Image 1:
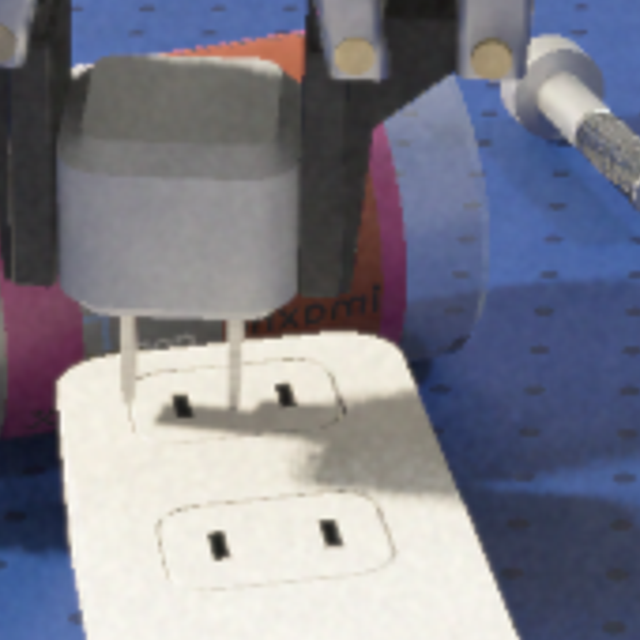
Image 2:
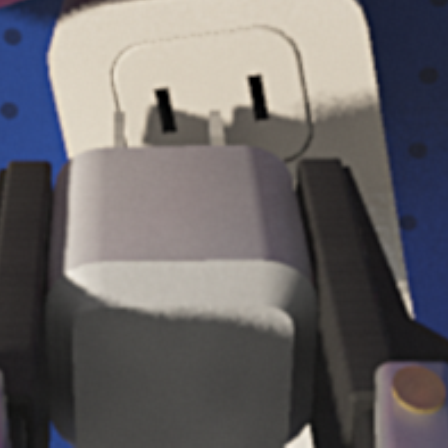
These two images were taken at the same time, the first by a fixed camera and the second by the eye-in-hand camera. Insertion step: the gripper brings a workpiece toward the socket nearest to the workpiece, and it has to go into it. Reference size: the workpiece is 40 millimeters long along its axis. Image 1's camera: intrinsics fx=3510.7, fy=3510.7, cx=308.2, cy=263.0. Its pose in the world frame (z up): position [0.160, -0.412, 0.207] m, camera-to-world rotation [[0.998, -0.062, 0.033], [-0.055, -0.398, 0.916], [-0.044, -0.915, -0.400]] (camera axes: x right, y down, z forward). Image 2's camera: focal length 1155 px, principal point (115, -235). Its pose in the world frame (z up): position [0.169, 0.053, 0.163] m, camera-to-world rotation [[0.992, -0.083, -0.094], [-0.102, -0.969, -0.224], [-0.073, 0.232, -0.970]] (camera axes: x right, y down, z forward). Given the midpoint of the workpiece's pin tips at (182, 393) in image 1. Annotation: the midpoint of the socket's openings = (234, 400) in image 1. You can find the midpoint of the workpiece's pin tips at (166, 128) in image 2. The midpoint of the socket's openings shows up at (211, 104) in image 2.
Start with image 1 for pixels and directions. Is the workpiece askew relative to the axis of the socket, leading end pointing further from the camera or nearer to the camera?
further
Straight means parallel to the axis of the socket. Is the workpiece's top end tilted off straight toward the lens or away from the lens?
Toward the lens, 8 degrees.
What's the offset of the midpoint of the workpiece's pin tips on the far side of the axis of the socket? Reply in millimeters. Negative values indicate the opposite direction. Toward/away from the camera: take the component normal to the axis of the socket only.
-1.9
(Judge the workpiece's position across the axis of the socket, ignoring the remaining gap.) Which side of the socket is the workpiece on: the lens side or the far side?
the lens side
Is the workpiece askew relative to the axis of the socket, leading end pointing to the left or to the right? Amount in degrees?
3° left
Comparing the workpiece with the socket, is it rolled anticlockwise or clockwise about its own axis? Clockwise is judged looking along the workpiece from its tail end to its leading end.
clockwise
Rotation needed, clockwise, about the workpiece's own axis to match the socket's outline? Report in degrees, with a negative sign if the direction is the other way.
-11
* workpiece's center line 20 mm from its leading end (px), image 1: (182, 251)
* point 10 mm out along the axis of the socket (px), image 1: (229, 325)
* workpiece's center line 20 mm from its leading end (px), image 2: (173, 237)
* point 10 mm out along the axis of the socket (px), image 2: (212, 144)
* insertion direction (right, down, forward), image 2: [0.07, -0.23, 0.97]
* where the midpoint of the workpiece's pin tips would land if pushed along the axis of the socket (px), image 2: (167, 119)
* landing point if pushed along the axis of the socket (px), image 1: (183, 410)
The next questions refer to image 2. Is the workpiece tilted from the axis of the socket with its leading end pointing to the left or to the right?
left
